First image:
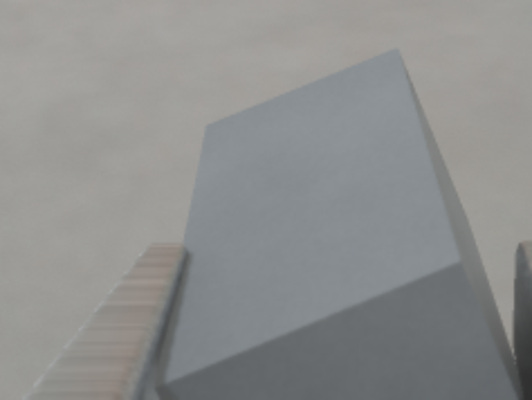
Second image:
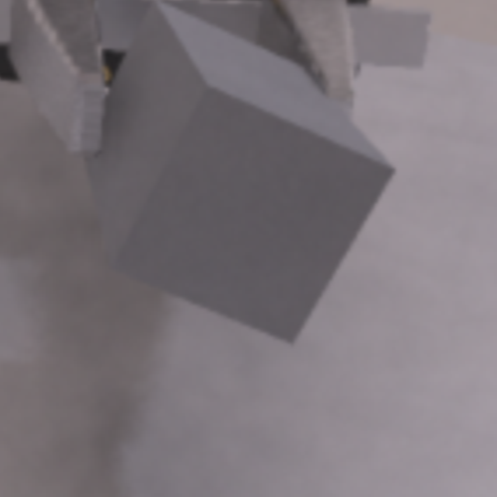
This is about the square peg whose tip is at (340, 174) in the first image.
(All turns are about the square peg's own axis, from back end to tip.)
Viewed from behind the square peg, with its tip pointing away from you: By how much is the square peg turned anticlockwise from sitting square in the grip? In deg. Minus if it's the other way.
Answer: +22
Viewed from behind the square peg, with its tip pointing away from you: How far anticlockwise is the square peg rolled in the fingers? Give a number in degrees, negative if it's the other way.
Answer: +22
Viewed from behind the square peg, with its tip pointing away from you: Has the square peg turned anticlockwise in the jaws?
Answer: Yes
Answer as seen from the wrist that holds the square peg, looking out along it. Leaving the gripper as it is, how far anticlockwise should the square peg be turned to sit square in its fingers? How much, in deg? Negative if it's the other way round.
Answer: -22
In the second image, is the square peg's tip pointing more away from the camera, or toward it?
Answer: Toward
